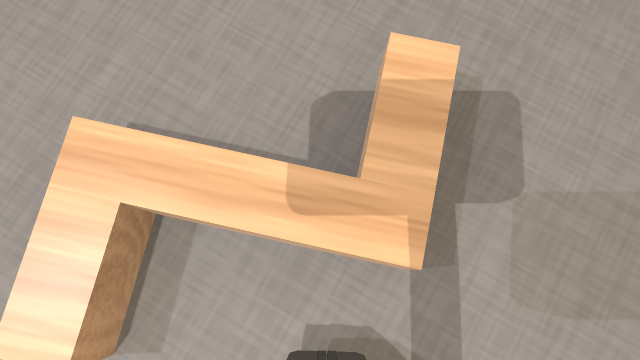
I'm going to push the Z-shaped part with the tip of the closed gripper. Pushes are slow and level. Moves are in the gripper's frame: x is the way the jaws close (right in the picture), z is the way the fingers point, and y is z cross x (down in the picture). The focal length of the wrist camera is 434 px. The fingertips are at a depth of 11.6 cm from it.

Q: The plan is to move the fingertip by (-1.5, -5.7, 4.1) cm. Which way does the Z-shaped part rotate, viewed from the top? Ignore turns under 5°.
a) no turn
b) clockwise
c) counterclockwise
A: c
